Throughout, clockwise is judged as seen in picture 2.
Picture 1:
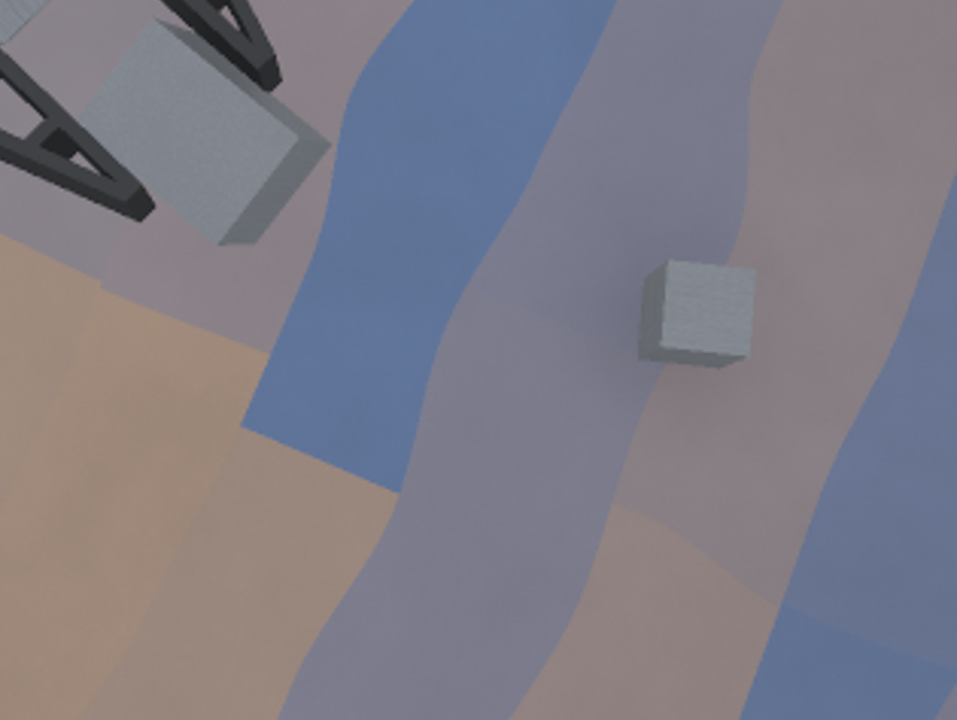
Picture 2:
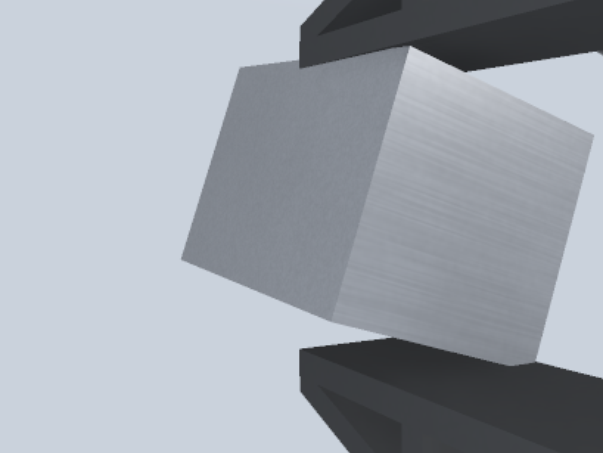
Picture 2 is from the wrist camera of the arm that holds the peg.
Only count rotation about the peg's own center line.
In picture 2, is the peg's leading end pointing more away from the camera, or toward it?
Away
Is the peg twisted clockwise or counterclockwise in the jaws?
Clockwise
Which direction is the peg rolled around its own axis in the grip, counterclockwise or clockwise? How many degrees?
Clockwise, 17°
